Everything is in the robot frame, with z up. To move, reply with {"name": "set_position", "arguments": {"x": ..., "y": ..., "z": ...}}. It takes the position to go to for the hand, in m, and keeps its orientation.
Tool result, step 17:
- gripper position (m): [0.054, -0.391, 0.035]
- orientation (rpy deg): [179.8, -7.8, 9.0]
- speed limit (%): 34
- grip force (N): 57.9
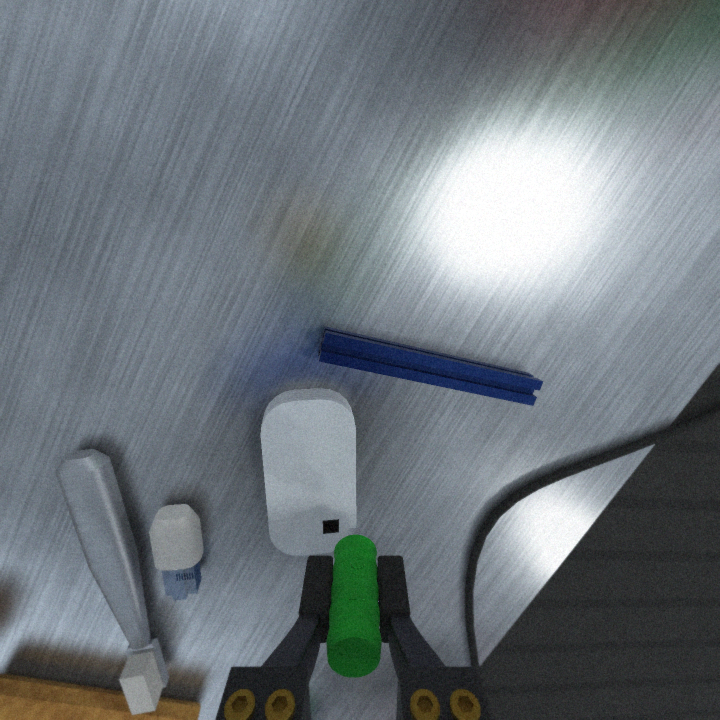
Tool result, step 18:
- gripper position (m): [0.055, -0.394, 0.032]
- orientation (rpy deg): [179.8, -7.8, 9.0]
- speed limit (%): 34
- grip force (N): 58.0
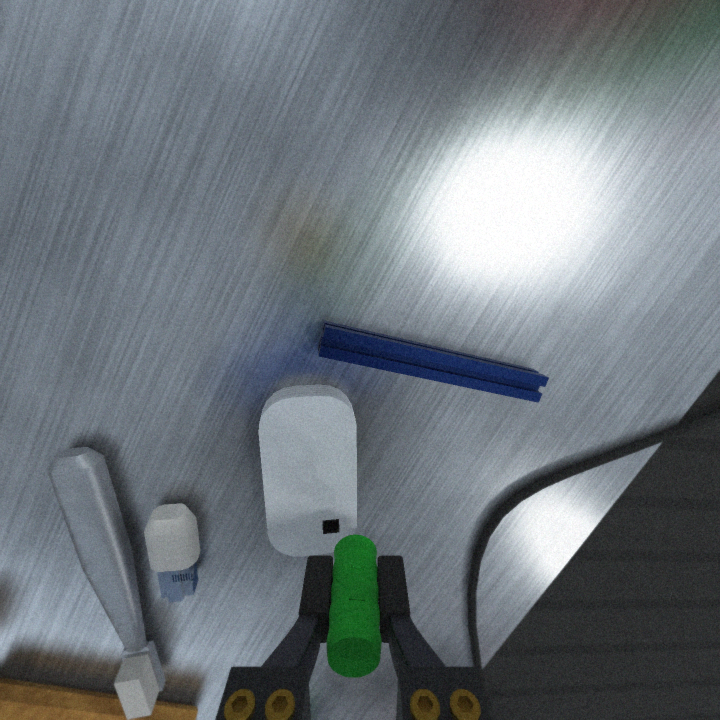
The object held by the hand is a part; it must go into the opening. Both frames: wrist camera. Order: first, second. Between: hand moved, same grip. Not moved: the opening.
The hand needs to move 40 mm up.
{"name": "set_position", "arguments": {"x": 0.055, "y": -0.394, "z": 0.072}}
